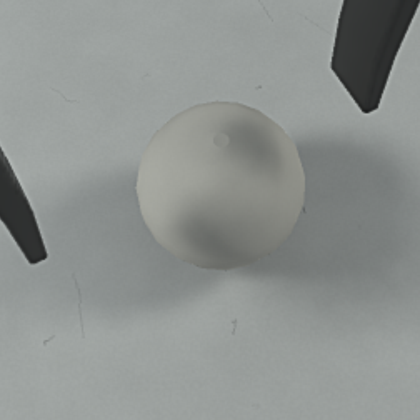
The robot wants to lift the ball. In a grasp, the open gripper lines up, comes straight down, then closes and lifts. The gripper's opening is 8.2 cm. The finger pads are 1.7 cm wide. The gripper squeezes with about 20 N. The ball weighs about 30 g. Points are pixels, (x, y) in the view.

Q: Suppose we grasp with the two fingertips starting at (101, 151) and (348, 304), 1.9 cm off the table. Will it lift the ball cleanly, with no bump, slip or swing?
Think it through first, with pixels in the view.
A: Way in: clear.
The fingers overlap it by 2.7 cm from their tips.
Width at the pads: 4.5 cm
Once gripped, the pads press on it about 10° from head-on.
Weight: about 30 g
Center of mass: (221, 185), 0.8 cm horizontally from the middle of where it's gripped
The pads can hold that.
Answer: Yes.
